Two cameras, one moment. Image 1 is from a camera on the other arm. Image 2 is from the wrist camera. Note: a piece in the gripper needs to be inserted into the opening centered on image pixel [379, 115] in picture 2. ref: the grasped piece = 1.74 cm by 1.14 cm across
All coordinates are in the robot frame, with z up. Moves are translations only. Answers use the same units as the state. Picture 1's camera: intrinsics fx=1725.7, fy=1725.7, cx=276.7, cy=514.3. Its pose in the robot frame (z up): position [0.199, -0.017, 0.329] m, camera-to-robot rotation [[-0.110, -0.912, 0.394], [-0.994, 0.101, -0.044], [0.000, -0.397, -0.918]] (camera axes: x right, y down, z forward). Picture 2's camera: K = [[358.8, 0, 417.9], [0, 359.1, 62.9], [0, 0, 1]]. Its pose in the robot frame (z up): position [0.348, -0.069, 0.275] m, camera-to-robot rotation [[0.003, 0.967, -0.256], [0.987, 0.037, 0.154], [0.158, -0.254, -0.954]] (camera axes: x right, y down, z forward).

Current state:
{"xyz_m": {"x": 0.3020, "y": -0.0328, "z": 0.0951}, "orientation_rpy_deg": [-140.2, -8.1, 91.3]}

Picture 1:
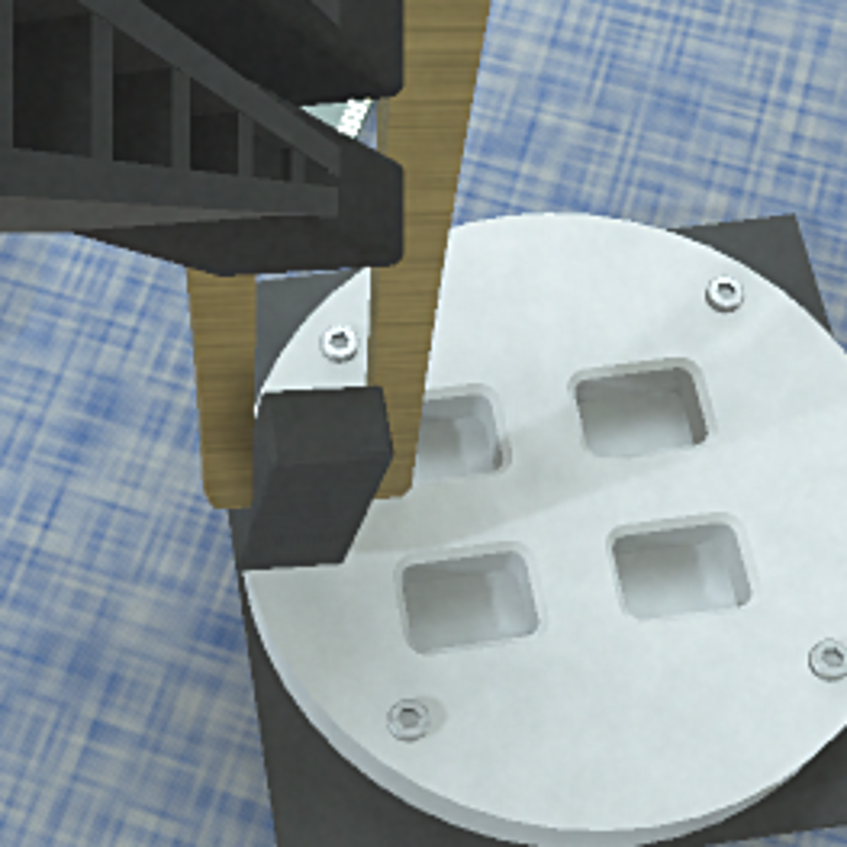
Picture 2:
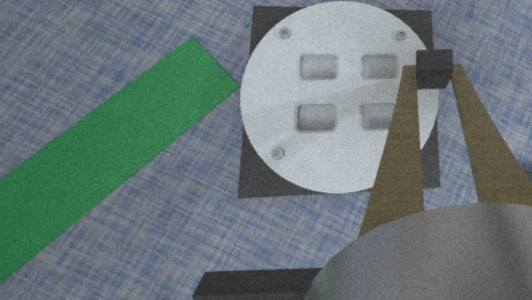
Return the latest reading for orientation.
[-140.2, -8.1, 91.3]
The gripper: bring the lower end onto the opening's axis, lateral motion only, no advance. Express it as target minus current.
{"x": 0.0199, "y": -0.0282, "z": 0.0000}
